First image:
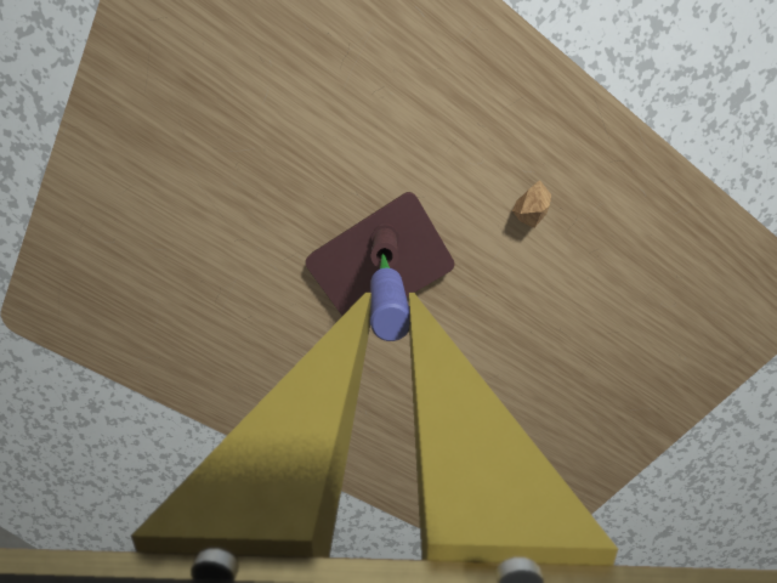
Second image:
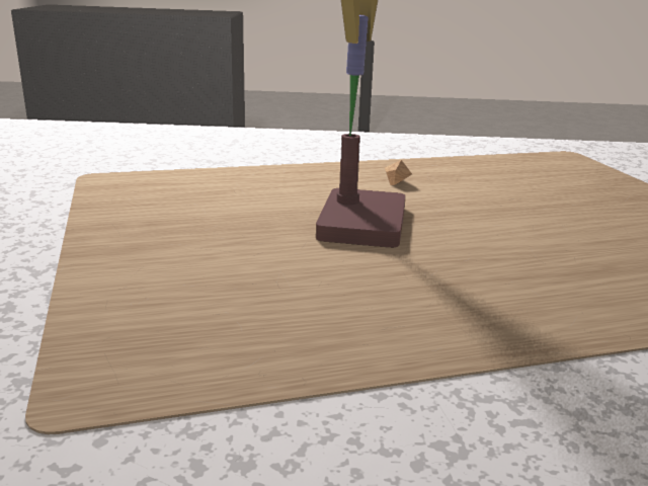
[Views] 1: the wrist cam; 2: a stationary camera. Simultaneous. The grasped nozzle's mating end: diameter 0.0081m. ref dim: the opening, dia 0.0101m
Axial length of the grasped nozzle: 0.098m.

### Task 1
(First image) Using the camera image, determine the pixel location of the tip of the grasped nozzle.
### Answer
[383, 255]
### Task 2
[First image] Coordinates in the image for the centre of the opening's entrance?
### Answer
[384, 256]
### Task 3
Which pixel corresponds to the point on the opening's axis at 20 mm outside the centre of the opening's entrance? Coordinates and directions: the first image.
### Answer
[384, 264]
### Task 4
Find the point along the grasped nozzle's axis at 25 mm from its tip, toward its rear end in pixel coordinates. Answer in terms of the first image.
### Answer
[384, 267]
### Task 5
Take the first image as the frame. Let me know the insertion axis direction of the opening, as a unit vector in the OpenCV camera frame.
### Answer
[0.00, -0.34, 0.94]
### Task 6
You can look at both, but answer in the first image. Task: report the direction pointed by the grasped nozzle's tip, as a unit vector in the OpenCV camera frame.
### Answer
[-0.04, -0.34, 0.94]
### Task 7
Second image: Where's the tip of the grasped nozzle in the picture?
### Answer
[350, 135]
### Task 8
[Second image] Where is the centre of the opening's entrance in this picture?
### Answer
[351, 135]
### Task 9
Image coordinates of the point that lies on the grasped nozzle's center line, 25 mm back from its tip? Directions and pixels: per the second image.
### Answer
[352, 106]
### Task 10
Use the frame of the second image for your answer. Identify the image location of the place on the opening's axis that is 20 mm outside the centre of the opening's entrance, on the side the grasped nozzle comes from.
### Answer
[352, 112]
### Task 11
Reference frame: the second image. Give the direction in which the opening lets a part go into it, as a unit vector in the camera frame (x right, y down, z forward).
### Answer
[-0.03, 0.92, 0.40]
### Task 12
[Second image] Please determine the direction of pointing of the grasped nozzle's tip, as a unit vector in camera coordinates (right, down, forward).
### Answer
[-0.06, 0.93, 0.37]
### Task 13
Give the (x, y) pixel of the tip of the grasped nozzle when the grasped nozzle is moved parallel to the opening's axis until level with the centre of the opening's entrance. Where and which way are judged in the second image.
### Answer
[350, 135]
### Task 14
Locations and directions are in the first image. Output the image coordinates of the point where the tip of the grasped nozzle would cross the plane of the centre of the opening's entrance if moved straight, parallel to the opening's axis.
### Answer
[383, 255]
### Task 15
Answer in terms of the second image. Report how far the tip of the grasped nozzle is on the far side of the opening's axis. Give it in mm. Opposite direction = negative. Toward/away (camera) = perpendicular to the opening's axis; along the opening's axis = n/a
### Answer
-0.5
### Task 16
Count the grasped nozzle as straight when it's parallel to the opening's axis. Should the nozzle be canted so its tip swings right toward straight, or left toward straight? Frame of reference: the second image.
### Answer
Right
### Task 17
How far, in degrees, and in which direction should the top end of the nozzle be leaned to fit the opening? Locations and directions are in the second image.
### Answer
2° to the left
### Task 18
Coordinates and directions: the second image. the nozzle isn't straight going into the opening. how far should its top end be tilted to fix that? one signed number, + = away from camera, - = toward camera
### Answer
-2°
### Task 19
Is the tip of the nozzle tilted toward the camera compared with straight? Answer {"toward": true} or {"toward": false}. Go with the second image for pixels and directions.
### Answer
{"toward": true}
